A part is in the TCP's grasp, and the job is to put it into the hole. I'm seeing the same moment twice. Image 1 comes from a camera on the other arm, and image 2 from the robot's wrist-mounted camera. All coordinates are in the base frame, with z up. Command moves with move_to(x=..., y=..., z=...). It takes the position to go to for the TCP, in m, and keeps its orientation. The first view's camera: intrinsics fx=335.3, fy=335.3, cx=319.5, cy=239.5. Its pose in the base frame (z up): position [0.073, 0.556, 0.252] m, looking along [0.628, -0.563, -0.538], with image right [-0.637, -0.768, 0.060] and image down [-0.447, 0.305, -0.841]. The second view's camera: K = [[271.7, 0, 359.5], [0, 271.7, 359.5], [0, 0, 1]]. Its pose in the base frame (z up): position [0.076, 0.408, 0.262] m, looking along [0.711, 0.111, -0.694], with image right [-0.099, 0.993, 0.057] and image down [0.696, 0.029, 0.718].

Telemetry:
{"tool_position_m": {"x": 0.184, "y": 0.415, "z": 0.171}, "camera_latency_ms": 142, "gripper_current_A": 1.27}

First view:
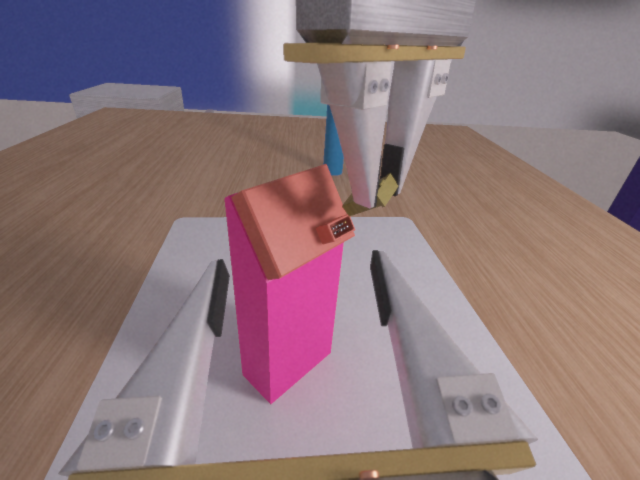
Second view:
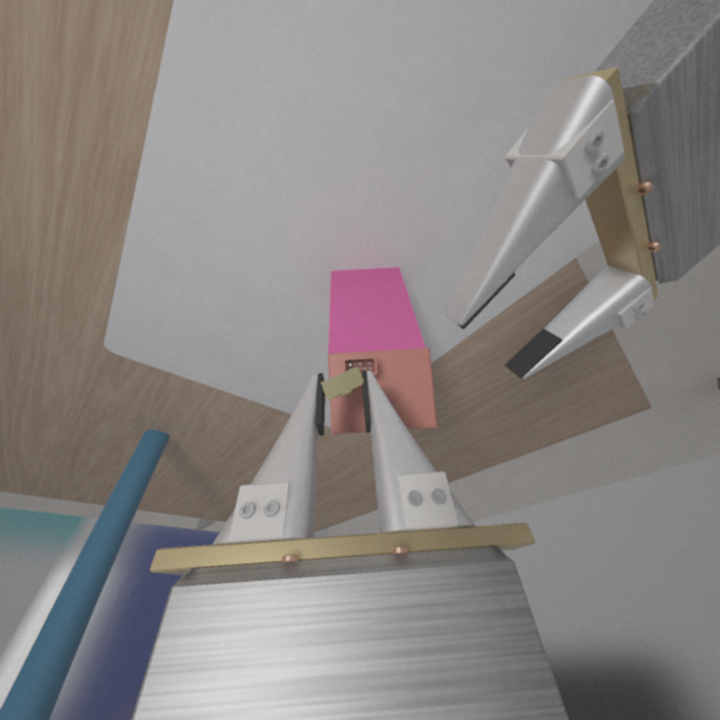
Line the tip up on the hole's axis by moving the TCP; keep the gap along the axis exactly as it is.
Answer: move_to(x=0.176, y=0.424, z=0.162)

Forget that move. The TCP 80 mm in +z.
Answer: move_to(x=0.184, y=0.415, z=0.251)

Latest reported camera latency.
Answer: 142 ms
